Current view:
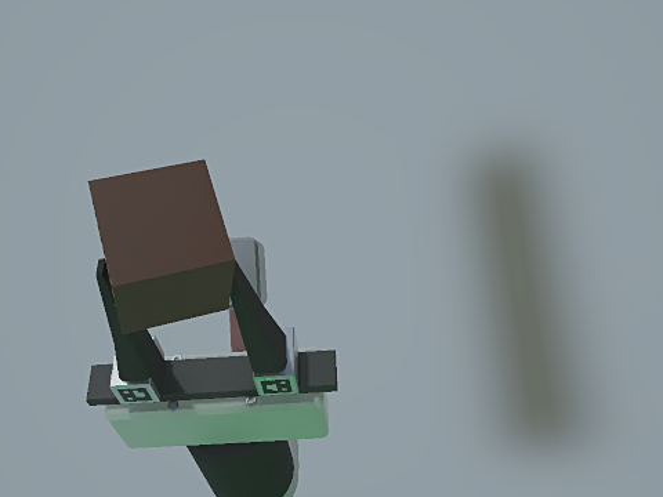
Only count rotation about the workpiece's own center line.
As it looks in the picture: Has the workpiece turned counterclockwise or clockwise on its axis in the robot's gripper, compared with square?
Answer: counterclockwise

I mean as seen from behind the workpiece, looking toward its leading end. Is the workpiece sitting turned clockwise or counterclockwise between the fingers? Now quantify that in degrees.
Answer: clockwise, 16°
